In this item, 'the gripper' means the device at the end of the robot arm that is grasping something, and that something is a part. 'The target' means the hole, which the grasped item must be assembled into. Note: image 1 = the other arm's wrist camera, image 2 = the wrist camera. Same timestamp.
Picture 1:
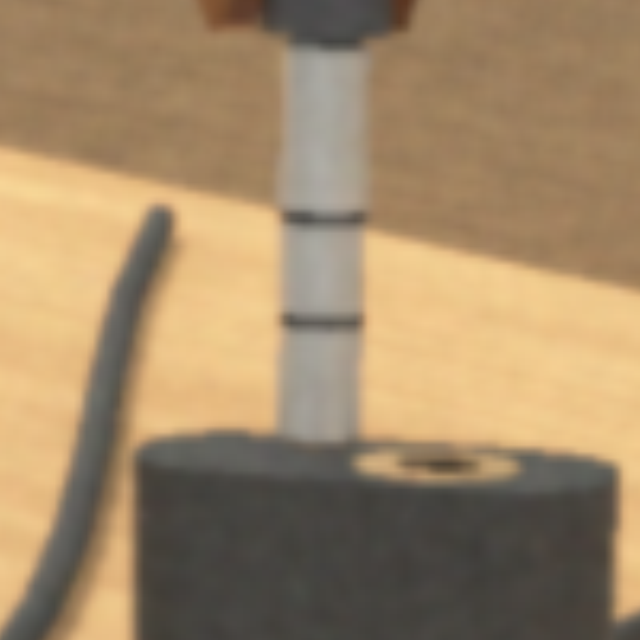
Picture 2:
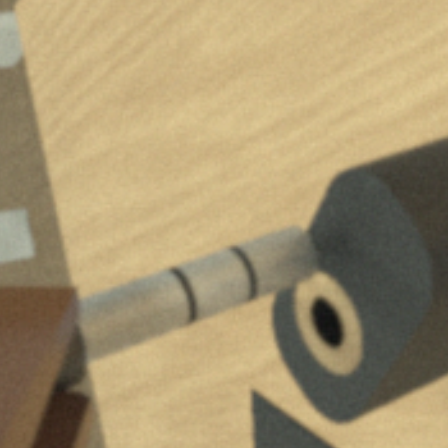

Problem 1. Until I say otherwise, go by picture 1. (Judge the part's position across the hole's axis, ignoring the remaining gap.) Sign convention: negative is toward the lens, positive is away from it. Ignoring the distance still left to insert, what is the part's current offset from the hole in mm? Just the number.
-4.1

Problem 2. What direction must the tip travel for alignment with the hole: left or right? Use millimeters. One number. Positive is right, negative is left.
8.9

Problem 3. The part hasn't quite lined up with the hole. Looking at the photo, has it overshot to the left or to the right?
It has overshot to the left.
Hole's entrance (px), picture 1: [437, 465]
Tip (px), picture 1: [318, 446]
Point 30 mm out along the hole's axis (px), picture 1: [448, 58]
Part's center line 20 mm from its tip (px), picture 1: [323, 173]
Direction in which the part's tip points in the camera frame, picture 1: [-0.04, 0.96, 0.28]
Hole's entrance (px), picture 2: [327, 322]
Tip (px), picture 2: [307, 249]
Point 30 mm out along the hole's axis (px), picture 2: [94, 419]
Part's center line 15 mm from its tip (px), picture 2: [193, 291]
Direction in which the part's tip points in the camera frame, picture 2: [0.78, -0.28, 0.56]
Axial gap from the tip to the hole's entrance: 1.9 mm
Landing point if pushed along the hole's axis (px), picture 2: [320, 245]
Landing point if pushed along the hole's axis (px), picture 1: [317, 471]

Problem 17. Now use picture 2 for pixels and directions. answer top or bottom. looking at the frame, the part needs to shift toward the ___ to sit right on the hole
bottom

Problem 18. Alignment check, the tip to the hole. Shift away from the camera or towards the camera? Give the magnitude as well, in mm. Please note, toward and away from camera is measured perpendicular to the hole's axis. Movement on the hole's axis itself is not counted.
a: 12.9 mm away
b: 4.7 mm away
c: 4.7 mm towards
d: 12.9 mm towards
b
